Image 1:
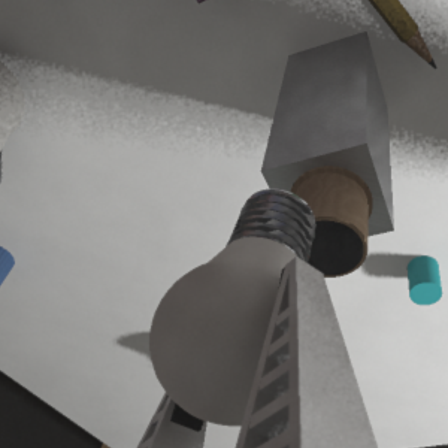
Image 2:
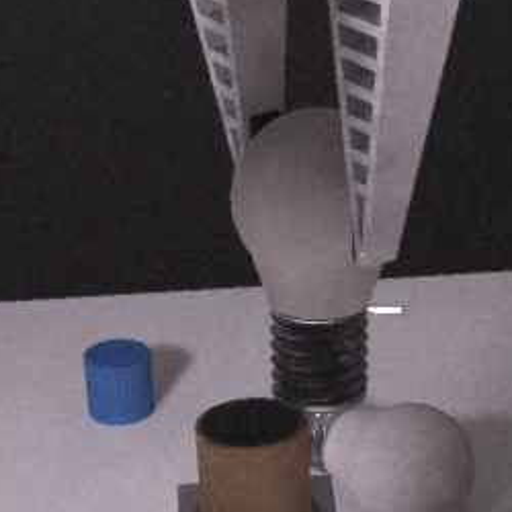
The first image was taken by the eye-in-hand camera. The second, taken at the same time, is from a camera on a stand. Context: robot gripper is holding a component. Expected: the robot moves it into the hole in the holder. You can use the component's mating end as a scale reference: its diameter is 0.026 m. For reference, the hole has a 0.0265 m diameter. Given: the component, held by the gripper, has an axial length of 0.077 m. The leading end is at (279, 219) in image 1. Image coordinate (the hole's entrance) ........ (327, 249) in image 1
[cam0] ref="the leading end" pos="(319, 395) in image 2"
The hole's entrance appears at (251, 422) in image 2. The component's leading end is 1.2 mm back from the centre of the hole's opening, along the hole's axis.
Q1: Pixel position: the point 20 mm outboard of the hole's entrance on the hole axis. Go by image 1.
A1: (324, 288)

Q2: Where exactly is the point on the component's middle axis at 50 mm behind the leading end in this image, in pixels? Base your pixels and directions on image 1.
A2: (243, 329)

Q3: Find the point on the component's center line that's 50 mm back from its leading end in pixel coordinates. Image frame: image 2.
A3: (319, 213)

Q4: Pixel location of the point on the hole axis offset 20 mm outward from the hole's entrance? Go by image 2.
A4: (247, 352)

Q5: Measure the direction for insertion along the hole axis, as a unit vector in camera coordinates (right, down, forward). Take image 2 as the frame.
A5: [0.06, 0.88, 0.47]

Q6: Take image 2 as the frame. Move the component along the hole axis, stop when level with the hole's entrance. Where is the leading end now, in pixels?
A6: (319, 399)

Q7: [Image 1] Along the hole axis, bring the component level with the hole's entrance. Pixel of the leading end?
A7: (280, 216)

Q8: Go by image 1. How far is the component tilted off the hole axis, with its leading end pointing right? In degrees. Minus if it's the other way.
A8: 5

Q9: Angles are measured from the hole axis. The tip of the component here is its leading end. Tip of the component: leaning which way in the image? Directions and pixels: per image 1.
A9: Right

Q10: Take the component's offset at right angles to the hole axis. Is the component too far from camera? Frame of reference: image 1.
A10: No

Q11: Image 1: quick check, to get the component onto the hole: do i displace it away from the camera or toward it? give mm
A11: away from the camera, 11.6 mm
